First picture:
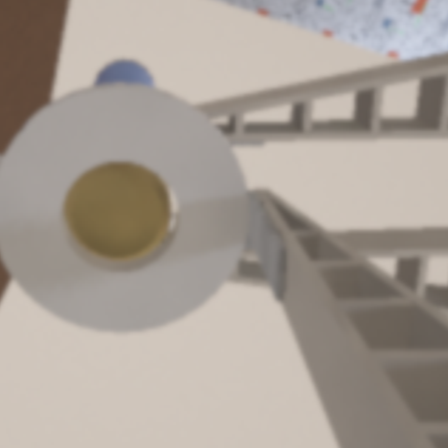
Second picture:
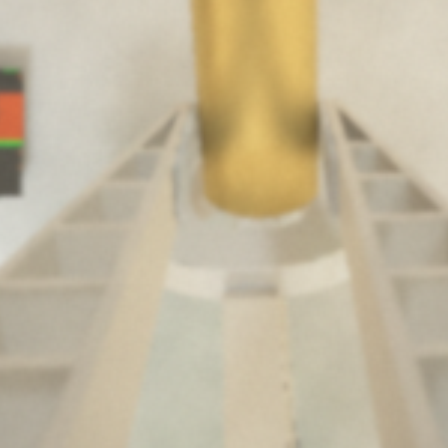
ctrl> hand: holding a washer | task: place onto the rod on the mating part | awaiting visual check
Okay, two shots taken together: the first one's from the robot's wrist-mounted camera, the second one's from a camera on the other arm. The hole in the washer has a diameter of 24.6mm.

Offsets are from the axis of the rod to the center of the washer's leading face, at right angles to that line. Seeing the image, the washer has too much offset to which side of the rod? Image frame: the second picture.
The left
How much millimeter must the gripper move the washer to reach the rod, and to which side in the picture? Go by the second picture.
1.9 mm to the right
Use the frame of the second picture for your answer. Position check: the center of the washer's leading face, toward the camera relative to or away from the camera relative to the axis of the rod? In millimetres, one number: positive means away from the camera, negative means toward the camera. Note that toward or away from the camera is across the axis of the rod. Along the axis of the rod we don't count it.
-0.7
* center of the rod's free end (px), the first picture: (117, 215)
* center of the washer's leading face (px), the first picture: (120, 208)
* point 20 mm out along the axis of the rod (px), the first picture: (115, 248)
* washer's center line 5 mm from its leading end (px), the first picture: (119, 216)
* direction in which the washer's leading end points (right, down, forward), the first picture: [0.02, -0.38, 0.92]
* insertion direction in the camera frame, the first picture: [0.02, -0.38, 0.93]
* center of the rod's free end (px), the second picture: (261, 197)
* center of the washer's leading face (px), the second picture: (252, 203)
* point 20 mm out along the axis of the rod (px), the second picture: (265, 280)
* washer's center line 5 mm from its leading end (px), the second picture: (253, 224)
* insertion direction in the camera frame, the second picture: [-0.03, -0.93, -0.37]
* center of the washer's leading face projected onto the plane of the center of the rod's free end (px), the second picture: (252, 198)
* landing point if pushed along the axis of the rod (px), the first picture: (120, 207)
